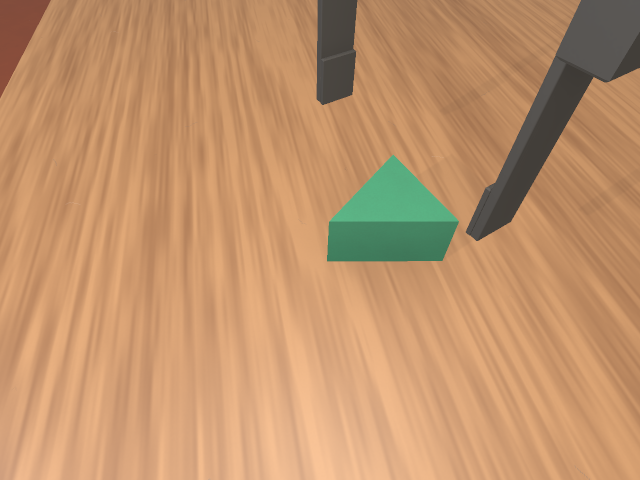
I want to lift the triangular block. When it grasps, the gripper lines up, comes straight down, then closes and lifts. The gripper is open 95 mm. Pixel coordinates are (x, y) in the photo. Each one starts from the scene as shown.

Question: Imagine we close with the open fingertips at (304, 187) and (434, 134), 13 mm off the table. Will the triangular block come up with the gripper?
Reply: No.

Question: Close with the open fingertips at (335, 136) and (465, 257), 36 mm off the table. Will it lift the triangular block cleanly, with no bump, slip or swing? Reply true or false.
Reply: false

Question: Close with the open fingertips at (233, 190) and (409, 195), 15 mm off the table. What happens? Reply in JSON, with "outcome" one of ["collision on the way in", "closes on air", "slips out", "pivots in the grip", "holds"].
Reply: {"outcome": "collision on the way in"}
